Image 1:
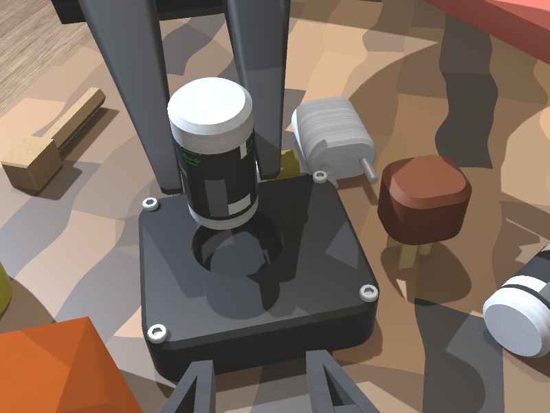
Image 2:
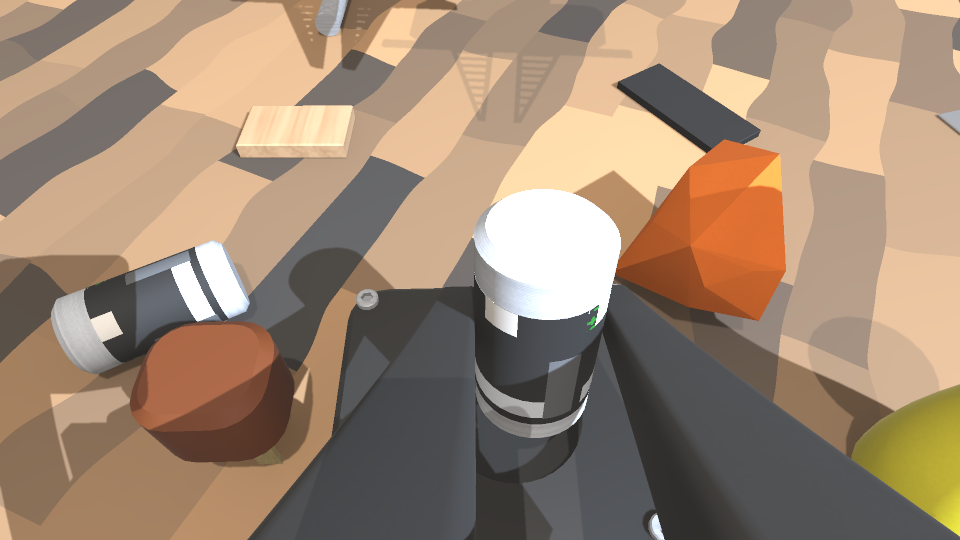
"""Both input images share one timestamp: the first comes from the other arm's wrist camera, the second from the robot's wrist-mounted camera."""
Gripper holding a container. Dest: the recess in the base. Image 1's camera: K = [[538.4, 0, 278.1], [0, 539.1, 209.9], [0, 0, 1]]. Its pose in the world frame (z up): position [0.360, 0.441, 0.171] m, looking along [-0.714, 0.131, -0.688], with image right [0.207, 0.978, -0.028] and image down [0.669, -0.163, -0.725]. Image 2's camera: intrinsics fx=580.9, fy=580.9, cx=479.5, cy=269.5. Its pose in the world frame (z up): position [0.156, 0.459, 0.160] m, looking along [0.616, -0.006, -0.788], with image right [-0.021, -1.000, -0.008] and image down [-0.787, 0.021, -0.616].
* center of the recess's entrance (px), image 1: (237, 241)
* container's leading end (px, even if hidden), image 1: (224, 205)
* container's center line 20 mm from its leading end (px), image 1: (218, 167)
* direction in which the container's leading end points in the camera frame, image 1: [0.01, 0.62, 0.78]
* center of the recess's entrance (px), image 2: (512, 413)
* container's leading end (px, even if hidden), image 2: (530, 393)
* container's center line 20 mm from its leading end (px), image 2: (536, 336)
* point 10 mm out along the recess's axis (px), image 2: (514, 395)
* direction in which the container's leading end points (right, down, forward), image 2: [0.00, 0.72, 0.69]
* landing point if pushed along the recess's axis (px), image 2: (526, 423)
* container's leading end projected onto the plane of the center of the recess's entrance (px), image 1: (228, 237)
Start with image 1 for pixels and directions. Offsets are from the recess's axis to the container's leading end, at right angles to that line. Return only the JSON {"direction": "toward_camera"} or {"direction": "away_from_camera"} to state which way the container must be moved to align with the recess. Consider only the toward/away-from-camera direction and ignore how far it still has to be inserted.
{"direction": "toward_camera"}
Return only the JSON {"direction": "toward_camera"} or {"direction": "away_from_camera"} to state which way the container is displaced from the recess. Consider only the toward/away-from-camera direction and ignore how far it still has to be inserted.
{"direction": "away_from_camera"}
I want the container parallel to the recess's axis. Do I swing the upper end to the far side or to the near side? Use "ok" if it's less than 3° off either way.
far side
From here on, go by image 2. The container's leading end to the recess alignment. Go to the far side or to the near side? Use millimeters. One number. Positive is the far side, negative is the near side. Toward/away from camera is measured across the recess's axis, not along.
2.2
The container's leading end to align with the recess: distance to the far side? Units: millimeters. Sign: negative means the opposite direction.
2.2
